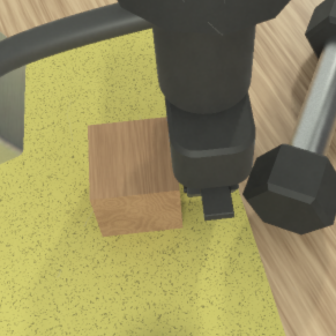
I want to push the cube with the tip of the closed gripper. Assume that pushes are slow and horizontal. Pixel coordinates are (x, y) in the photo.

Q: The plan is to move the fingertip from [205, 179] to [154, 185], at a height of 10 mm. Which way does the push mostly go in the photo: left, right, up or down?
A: left

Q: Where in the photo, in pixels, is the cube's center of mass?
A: [136, 177]

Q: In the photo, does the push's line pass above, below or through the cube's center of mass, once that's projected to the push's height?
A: Through it

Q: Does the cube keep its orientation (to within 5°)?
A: Yes.
